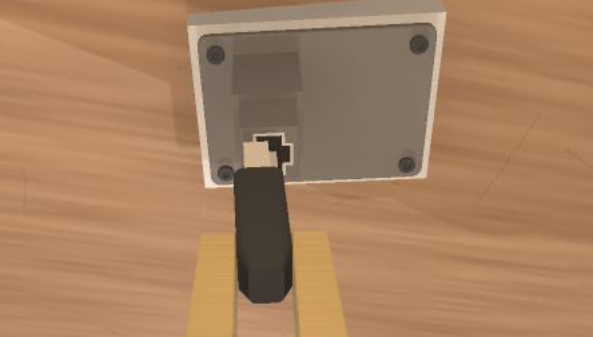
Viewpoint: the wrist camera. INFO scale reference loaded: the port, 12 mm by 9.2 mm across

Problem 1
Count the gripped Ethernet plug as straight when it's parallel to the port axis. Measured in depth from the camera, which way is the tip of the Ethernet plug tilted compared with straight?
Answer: Toward the camera

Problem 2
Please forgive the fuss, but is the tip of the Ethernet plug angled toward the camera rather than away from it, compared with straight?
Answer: Yes

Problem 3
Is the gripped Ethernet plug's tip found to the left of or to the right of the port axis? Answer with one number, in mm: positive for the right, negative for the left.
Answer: -3.8

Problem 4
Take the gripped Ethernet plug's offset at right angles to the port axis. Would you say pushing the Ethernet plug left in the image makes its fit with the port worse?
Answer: Yes

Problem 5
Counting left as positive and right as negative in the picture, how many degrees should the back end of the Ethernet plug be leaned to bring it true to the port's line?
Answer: 2.2°

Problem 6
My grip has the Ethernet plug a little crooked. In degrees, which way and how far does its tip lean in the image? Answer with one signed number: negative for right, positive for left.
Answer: 2.2°

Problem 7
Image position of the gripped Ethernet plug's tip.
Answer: x=256, y=159

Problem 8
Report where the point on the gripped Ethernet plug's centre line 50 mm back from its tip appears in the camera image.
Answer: x=266, y=284

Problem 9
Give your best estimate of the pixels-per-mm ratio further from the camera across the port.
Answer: 3.1

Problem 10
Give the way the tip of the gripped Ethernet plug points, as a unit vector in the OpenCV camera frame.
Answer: [-0.04, -0.68, 0.74]

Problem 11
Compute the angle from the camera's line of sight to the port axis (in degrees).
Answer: 31.4°

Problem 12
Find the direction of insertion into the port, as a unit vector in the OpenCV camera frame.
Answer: [0.00, -0.65, 0.76]

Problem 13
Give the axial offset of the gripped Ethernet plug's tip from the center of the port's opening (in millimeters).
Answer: 2.2 mm

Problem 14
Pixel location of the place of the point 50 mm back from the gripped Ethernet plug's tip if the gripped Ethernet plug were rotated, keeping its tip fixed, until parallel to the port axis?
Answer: x=257, y=279

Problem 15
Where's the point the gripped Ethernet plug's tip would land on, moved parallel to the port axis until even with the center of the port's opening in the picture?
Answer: x=255, y=155
